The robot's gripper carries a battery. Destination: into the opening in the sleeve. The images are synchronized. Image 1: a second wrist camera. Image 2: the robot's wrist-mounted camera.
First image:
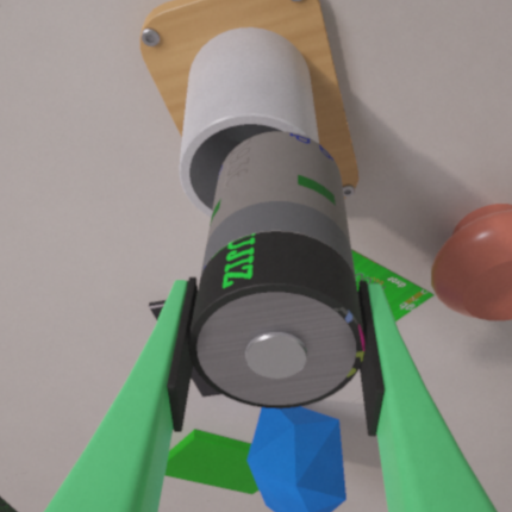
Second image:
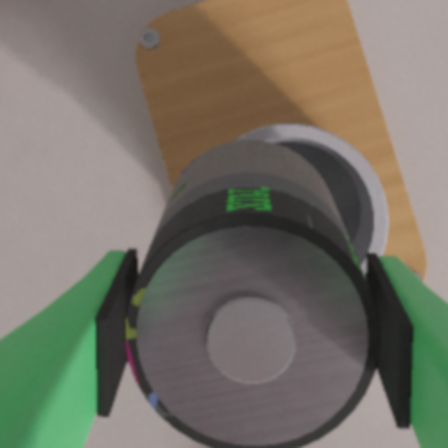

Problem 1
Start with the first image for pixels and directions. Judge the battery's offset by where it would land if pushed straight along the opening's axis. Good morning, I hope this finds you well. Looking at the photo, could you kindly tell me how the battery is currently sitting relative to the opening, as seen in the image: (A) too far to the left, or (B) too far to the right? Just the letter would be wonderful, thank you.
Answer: B
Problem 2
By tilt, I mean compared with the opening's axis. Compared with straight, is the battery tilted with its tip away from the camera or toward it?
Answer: It's tilted with its tip away from the camera.
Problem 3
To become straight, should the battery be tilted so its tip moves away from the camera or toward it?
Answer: It should be tilted so its tip moves toward the camera.
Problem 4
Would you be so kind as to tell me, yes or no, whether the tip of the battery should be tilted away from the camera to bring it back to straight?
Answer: No
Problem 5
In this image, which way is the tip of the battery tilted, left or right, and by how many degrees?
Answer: Right, 2.7 degrees
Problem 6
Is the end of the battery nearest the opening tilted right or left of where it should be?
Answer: right
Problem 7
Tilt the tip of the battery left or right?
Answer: Left
